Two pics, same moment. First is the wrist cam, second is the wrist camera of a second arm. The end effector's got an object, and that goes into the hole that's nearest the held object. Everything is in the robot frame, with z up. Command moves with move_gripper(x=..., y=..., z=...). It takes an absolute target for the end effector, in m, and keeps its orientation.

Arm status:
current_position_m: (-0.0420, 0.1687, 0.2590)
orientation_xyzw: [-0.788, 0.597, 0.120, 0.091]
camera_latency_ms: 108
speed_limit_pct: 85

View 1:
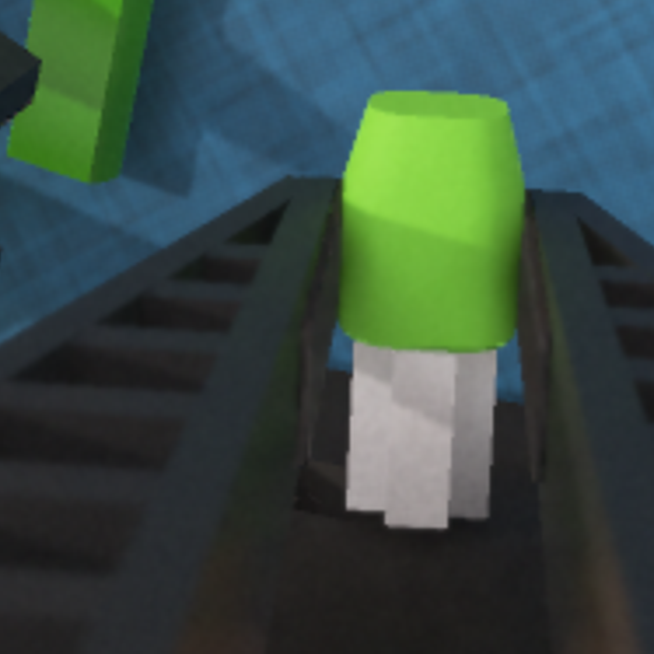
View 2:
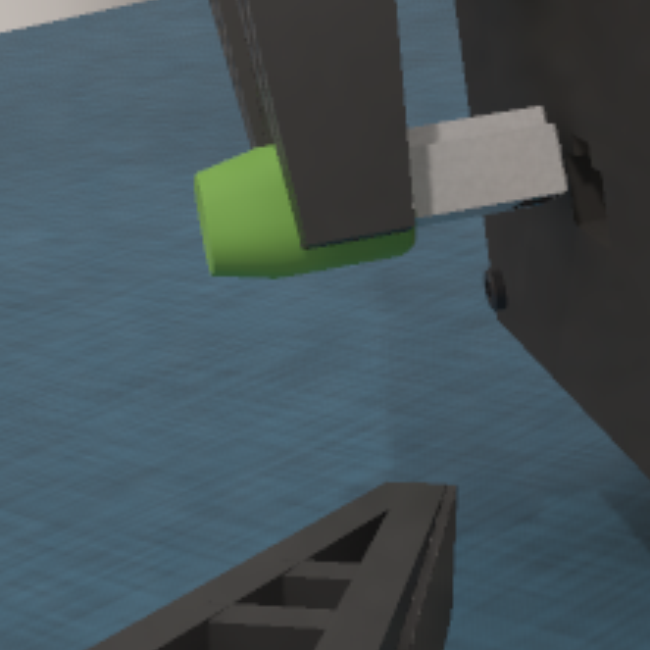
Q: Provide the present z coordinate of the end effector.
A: 0.2590

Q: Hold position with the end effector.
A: move_gripper(x=-0.0420, y=0.1687, z=0.2590)
